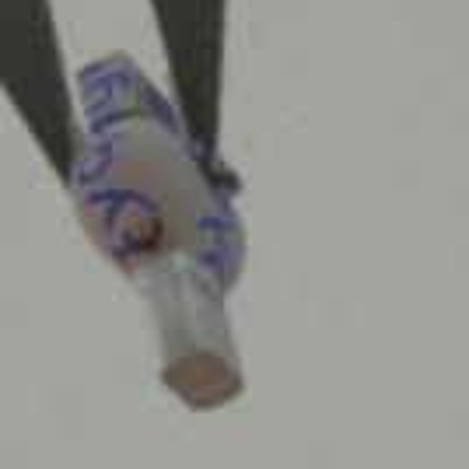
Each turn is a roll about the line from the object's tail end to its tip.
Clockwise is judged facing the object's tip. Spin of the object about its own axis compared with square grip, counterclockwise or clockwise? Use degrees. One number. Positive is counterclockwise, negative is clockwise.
10
